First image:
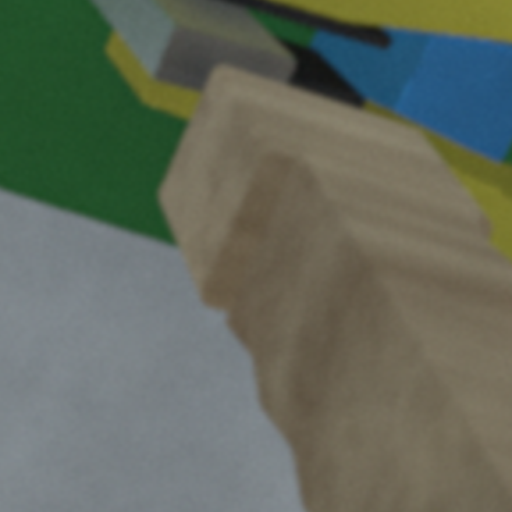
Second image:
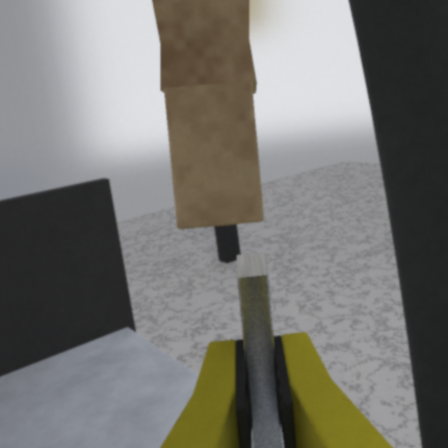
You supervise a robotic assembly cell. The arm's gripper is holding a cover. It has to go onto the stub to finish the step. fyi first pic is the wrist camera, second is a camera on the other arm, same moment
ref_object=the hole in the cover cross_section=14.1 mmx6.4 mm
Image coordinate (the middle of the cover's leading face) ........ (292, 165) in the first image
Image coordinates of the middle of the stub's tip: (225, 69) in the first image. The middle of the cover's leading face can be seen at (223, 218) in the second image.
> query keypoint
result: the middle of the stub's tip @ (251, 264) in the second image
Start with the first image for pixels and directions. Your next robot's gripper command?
Tilt the cover's tail end 7° right and 4° down in the image, pivoting on its leading end. Shift the cover 0.003 m left and 0.006 m up in the image. Then slide it straight on.
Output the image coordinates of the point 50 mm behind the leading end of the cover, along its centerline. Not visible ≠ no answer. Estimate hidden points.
(439, 412)
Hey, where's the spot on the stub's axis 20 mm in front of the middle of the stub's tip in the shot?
(294, 147)
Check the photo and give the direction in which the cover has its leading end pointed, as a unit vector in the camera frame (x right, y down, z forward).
[-0.37, -0.27, 0.89]
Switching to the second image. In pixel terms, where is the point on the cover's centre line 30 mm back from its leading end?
(208, 52)
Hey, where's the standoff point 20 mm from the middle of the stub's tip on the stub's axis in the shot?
(242, 163)
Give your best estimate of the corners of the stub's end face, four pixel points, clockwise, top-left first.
(236, 255), (264, 252), (268, 274), (237, 277)
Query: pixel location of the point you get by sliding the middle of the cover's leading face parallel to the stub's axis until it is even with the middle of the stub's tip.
(229, 275)
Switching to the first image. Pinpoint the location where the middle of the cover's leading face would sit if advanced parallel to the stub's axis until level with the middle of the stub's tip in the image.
(255, 121)
